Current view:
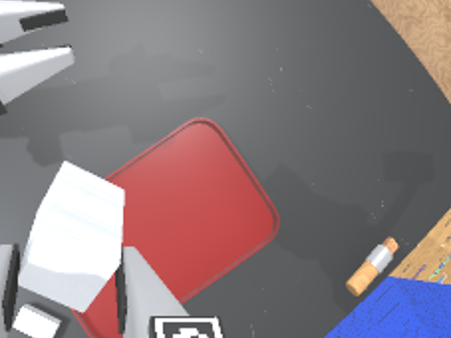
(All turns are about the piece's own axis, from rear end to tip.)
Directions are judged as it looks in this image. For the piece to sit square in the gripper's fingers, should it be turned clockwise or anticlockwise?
Anticlockwise
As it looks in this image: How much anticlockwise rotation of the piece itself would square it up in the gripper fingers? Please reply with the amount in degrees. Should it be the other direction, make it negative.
25
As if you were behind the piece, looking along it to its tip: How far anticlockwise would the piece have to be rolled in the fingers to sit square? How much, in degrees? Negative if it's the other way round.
25
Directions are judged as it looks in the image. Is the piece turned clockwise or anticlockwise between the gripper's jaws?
Clockwise
